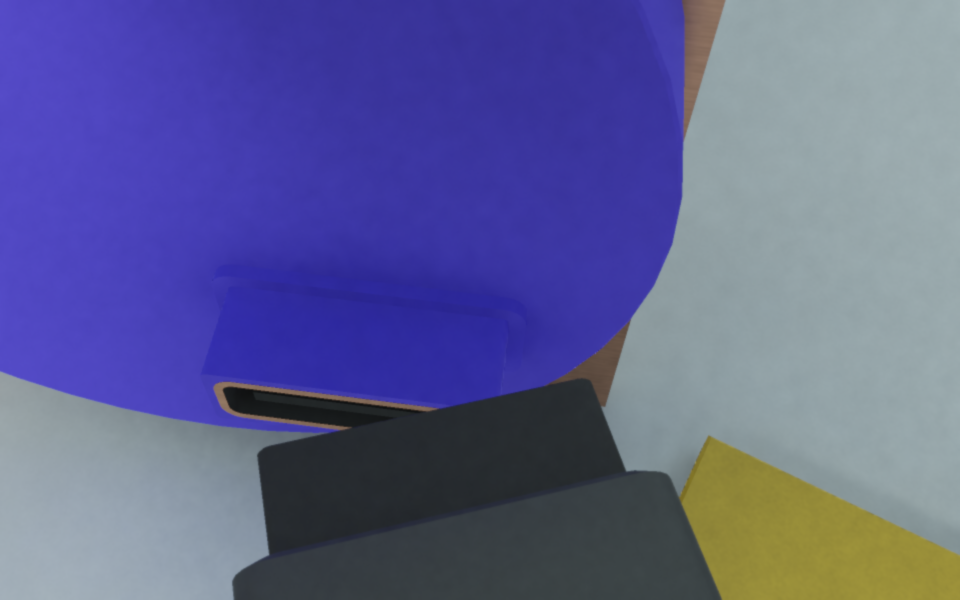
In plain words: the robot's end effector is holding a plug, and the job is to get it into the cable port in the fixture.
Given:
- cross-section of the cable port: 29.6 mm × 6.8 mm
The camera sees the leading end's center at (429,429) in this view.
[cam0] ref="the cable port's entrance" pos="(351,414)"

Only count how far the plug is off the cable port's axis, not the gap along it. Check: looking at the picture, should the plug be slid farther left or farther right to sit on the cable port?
Farther left
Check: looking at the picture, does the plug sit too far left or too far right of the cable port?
Too far right
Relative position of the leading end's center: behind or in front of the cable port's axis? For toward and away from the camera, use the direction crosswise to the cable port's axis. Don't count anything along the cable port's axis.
in front
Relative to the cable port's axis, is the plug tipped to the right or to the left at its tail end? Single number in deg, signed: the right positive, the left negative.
+20
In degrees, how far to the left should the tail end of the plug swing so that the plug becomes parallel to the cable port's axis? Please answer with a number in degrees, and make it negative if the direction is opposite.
+20
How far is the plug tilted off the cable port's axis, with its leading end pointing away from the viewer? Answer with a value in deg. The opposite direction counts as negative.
+10
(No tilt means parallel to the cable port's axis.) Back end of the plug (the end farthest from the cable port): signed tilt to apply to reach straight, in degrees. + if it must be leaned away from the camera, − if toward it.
10°
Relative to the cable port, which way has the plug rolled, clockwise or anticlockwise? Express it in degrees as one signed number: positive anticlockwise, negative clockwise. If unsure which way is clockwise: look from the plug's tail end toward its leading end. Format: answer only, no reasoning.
+2
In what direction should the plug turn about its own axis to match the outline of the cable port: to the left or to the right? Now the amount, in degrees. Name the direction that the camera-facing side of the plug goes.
right, 2 degrees
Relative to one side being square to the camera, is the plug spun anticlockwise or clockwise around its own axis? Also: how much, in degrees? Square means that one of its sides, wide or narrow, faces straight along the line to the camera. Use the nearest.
clockwise, 4 degrees
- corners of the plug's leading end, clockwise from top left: (254,447), (591,373), (587,414), (268,485)
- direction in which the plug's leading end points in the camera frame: [-0.24, -0.74, 0.62]
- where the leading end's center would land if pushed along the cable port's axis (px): (450,306)
